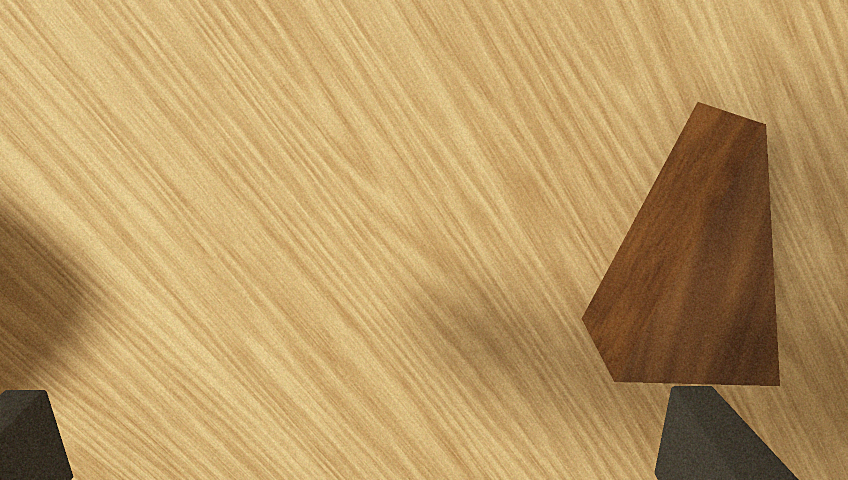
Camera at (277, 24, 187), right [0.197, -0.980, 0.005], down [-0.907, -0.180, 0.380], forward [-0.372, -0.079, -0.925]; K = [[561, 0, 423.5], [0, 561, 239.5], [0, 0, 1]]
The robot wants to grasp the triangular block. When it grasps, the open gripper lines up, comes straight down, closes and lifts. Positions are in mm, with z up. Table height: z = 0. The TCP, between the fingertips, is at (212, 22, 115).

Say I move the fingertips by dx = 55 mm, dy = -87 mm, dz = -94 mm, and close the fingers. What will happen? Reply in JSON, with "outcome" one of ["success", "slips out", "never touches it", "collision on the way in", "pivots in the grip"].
{"outcome": "success"}

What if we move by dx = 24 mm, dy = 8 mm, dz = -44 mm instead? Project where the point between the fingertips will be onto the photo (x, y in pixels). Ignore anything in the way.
(360, 201)

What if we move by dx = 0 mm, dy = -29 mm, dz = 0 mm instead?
(532, 460)

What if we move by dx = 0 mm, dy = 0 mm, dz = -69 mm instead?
(386, 259)

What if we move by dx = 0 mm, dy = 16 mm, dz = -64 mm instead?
(324, 256)

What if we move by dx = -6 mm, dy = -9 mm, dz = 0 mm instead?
(406, 469)

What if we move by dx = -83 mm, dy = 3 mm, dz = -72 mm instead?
(337, 474)

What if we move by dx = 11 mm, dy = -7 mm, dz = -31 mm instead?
(416, 293)
